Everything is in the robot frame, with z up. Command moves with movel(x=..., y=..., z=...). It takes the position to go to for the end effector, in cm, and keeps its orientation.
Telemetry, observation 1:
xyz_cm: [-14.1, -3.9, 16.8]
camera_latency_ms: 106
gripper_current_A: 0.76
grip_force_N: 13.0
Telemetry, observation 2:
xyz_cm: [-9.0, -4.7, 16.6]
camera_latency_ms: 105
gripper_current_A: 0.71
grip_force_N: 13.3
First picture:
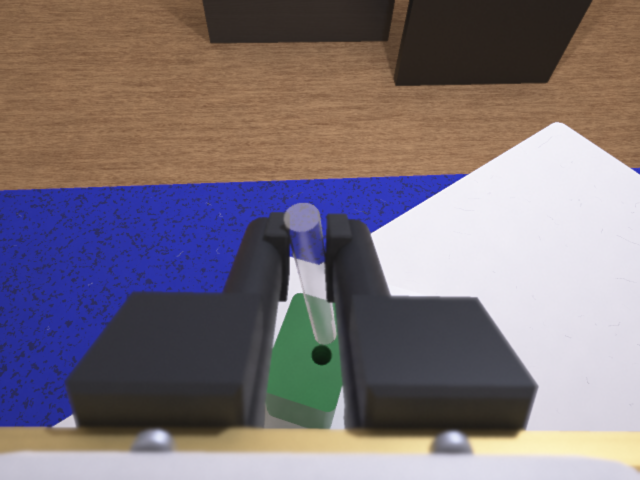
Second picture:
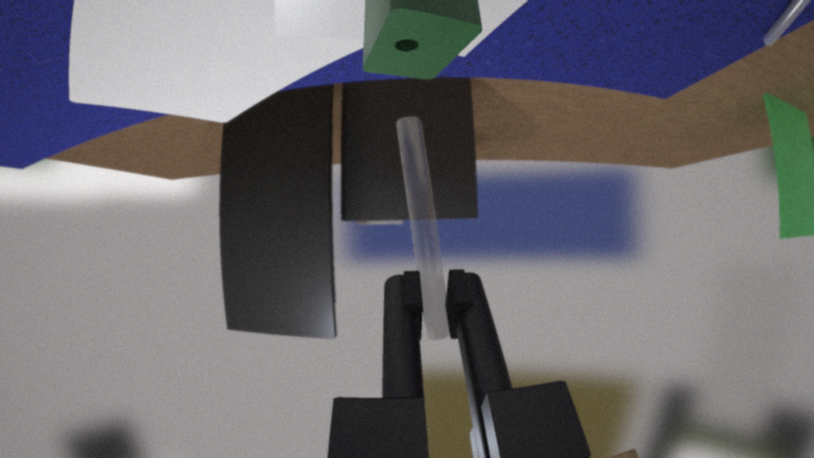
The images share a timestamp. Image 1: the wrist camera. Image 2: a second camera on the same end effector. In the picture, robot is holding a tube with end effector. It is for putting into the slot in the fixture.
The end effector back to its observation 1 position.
movel(x=-14.1, y=-3.9, z=16.8)
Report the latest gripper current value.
0.71 A
